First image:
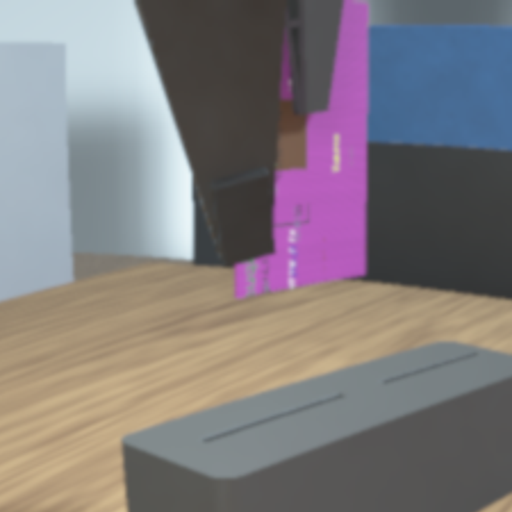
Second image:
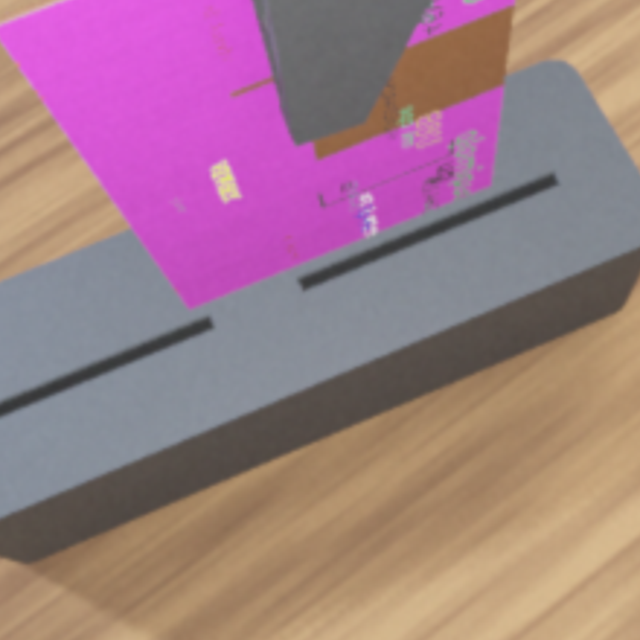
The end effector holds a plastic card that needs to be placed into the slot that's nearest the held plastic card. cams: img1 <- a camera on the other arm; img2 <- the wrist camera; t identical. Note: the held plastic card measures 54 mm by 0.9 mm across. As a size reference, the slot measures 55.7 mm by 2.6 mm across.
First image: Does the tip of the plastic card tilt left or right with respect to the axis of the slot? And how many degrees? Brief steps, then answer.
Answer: Tip at (304, 285)
50 mm back along its center line: (304, 115)
If it were straight, that would be at (306, 115)
The difference has a component of 2.2 px left
At about 3.56 px/mm, that's 2.2 / 3.56 = 0.6 mm
Its tail end leans asin(0.6 / 50) = 1° that way, so its tip points right
Answer: right, 1 degree

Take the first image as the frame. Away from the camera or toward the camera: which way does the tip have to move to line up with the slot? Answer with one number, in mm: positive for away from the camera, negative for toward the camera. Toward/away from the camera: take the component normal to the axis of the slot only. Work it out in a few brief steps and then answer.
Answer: The first image: tip at (304, 285), slot at (277, 415)
The second image: tip at (340, 245), slot at (430, 230)
Let g be the gap along the axis, d the offset away from the first image's camera, and s the offset to the right in the first image
s ≈ 7.5 mm
In the first image it looks 38.2 mm out along the axis: 0.95 g + 0.32 d = 38.2
In the second image it looks -2.3 mm out along the axis: 0.38 g - 0.86 d + 0.35 s = -2.3
Solving: g = 33.3 mm, d = 20.5 mm
Answer: -20.5

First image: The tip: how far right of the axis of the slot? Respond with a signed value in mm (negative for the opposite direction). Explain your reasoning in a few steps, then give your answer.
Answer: Tip at (304, 285), slot at (277, 415)
Gap along the axis ≈ 33.5 mm
Pushed straight in, it lands at (303, 393)
Its miss has a component of 25.7 px right
Scale that way ≈ 3.41 px/mm
Offset = 25.7 / 3.41 = 7.5 mm
Answer: 7.5
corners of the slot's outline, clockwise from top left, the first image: (200, 439), (339, 393), (346, 395), (206, 441)
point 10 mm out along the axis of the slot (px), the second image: (429, 210)
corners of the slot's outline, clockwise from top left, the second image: (298, 278), (554, 172), (560, 183), (303, 290)
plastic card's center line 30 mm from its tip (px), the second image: (324, 169)
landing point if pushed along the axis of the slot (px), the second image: (355, 308)
